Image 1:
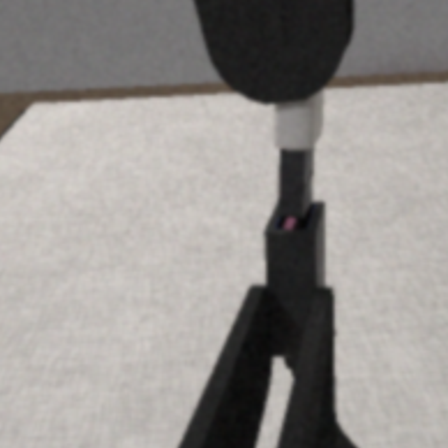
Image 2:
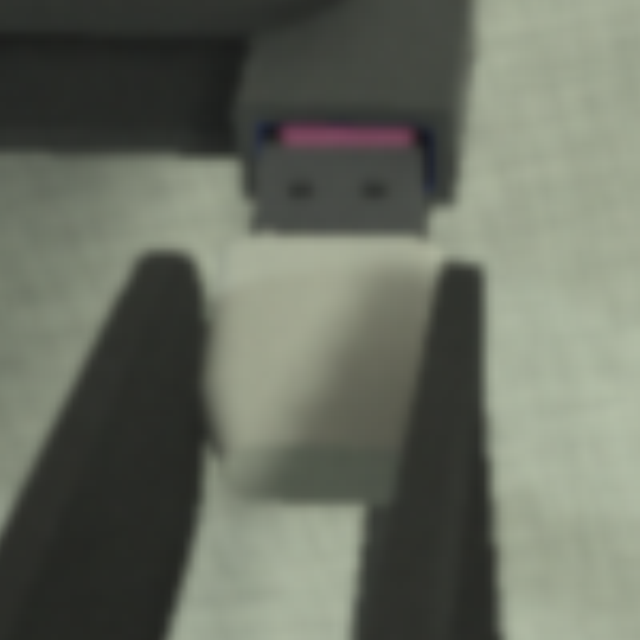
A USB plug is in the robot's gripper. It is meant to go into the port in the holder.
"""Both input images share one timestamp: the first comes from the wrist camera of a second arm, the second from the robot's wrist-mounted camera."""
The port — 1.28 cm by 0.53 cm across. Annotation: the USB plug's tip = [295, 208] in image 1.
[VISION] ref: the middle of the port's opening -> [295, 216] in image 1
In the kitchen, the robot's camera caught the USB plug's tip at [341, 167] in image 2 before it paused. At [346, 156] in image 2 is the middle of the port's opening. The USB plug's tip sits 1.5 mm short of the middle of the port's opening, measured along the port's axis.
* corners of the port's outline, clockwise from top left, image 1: [286, 203], [314, 204], [306, 229], [275, 228]
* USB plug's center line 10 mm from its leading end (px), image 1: [297, 152]
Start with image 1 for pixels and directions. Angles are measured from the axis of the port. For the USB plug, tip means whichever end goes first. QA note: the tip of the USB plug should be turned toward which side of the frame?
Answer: Right
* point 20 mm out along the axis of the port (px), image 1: [292, 102]
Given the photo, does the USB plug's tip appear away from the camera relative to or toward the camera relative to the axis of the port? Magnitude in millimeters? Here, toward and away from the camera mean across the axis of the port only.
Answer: 0 mm
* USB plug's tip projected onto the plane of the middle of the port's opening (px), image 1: [295, 216]
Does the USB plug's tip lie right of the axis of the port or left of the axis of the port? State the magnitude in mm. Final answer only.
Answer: 0 mm
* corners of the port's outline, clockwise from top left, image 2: [259, 124], [430, 129], [432, 188], [263, 182]
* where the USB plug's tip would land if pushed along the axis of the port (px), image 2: [344, 155]
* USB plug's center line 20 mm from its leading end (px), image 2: [327, 348]
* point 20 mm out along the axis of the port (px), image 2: [312, 321]
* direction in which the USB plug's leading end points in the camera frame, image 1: [-0.06, 0.94, 0.34]
